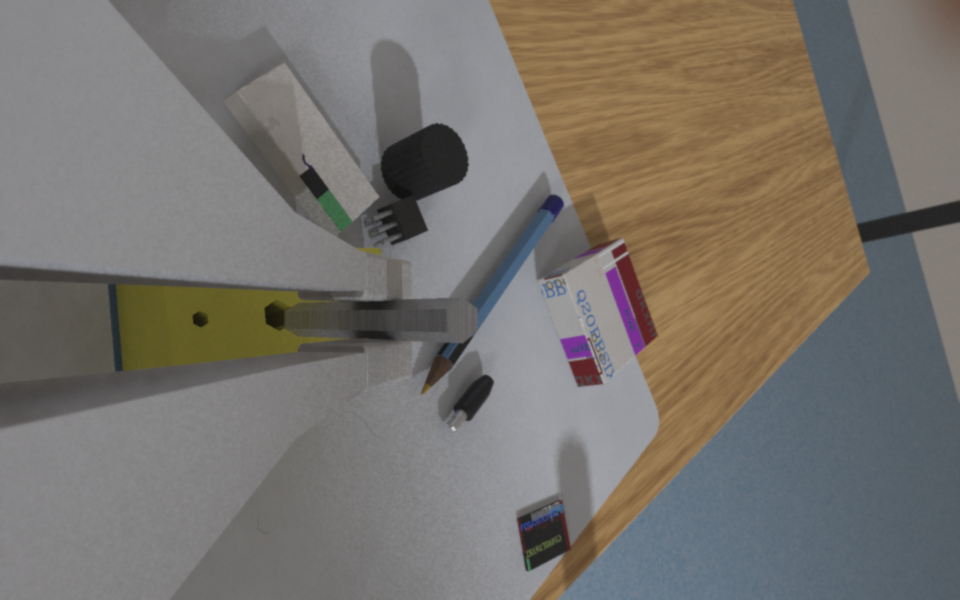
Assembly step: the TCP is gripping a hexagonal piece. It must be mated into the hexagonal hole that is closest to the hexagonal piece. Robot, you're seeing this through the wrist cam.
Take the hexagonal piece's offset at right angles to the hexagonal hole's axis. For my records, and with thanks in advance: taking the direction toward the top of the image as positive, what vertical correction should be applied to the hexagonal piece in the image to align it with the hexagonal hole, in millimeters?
+2.9 mm
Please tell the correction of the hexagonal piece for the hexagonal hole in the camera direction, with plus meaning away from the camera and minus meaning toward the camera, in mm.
+3.4 mm
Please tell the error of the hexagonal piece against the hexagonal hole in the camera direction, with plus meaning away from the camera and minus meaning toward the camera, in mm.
-3.4 mm
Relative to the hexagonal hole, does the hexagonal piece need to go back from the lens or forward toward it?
Back from the lens, 3.4 mm.
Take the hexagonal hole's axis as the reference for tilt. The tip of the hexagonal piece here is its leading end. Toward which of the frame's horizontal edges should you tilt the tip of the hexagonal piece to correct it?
Toward the bottom edge
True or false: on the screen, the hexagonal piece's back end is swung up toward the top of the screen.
False
